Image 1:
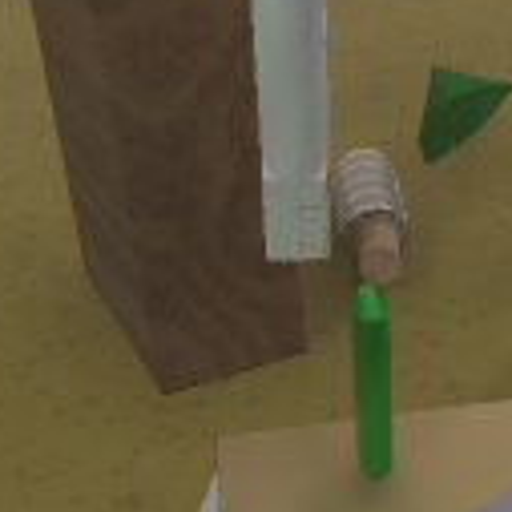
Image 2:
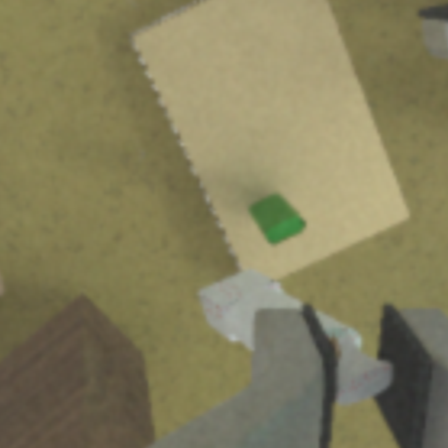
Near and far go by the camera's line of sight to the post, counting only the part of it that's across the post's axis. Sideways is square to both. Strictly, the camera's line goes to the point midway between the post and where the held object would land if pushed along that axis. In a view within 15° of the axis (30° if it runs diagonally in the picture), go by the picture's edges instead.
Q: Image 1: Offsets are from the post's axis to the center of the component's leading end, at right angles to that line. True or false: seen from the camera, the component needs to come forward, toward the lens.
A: True

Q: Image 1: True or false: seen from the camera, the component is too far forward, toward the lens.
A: False

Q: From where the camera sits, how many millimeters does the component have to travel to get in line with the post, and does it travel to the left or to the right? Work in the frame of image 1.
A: 9 mm, to the right

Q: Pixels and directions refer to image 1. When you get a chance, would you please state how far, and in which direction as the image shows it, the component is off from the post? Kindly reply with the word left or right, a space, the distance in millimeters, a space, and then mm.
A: left 9 mm

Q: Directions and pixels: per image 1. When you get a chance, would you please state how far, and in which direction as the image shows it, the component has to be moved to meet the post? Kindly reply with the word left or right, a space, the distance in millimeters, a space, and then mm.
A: right 9 mm

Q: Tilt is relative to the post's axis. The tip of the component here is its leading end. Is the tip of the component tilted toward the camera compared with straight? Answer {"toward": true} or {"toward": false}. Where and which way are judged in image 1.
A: {"toward": false}

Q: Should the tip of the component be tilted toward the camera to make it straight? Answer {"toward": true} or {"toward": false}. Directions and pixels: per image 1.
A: {"toward": true}

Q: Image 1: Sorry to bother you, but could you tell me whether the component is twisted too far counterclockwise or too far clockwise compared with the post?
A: Clockwise

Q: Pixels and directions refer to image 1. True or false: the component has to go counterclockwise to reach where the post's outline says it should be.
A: True.

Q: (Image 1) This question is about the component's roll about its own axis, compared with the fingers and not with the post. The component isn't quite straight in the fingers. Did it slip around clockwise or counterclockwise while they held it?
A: It slipped around counterclockwise, 19 degrees.

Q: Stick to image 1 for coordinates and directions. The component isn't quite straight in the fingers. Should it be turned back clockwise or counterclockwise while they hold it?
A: It should be turned back clockwise, 19 degrees.
